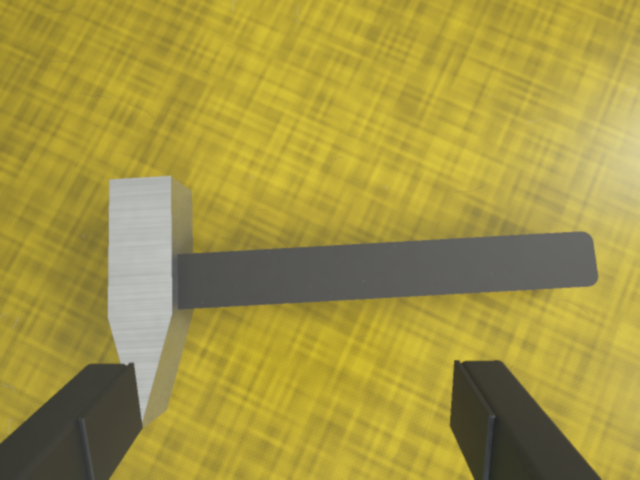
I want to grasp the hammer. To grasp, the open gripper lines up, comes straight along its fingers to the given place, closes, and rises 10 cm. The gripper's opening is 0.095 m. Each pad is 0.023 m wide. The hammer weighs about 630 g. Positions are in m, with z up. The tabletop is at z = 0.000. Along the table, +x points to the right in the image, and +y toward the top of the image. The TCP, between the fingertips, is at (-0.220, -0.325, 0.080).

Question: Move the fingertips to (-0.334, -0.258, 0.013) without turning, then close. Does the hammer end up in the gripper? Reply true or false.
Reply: false
